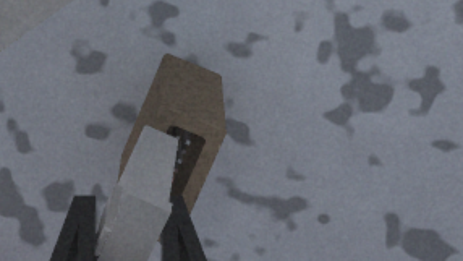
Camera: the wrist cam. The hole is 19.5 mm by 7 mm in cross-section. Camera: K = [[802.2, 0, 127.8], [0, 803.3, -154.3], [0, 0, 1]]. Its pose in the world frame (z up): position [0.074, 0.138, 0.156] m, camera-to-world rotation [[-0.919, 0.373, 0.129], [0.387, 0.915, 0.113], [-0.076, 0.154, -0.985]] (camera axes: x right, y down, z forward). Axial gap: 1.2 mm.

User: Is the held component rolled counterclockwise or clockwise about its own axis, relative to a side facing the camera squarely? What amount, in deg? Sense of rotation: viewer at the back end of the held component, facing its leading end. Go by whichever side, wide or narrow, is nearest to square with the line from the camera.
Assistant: clockwise, 11°

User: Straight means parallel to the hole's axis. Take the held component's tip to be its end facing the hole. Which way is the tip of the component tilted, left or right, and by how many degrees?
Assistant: Right, 4 degrees

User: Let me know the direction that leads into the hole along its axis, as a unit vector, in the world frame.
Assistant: [0.00, 0.00, -1.00]

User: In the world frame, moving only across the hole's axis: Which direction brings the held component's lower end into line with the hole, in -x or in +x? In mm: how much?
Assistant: -x, 4 mm

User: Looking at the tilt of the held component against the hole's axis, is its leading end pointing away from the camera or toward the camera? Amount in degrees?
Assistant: toward, 5°

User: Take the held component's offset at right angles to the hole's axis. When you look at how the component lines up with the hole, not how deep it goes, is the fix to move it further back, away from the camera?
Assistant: Yes

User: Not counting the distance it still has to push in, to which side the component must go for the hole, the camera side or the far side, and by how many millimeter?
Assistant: To the far side, 1 mm.

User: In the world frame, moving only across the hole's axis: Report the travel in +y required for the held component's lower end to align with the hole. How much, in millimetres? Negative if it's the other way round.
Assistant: 3

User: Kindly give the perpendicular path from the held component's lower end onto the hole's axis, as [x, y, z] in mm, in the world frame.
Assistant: [-3.6, 3.1, 0.0]

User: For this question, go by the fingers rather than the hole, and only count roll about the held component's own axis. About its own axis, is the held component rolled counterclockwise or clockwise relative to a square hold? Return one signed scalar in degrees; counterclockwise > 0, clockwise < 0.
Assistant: -21
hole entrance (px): (168, 177)
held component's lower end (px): (142, 173)
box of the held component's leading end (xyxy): [107, 123, 179, 221]
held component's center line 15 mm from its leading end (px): (129, 232)
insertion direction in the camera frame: [0.08, -0.15, 0.99]
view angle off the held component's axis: 37°
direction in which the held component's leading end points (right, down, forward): [0.15, -0.24, 0.96]
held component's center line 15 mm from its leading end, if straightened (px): (137, 225)
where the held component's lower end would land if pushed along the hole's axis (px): (143, 169)
